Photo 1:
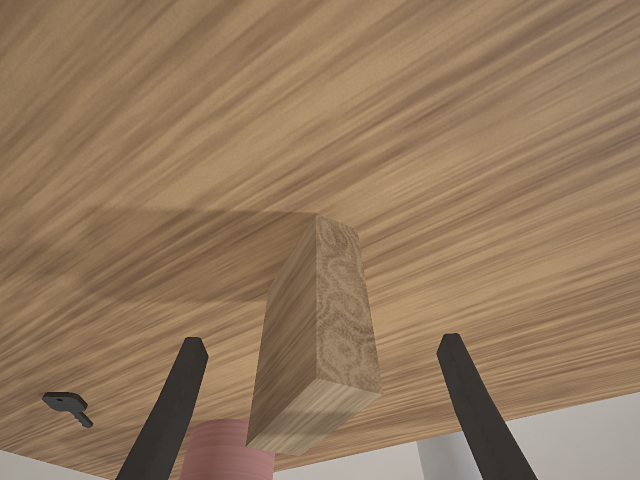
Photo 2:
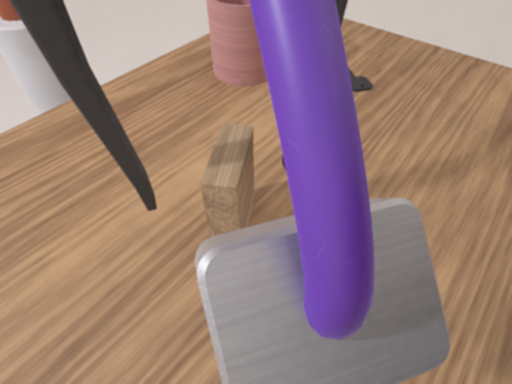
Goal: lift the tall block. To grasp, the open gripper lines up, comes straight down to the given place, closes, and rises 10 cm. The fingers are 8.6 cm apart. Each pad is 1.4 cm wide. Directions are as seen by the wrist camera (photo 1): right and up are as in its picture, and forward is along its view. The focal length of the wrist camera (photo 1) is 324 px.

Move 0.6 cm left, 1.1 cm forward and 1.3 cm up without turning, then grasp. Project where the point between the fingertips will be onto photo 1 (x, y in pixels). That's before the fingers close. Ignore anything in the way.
[308, 304]

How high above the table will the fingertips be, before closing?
2.7 cm

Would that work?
Yes

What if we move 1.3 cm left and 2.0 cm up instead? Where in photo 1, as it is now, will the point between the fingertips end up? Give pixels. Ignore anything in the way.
[286, 292]

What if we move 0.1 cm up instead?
[322, 344]

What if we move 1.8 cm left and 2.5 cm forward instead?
[281, 327]

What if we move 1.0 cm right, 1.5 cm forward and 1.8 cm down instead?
[346, 378]

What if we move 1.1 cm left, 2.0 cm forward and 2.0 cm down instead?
[296, 378]

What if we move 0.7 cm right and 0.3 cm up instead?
[341, 339]
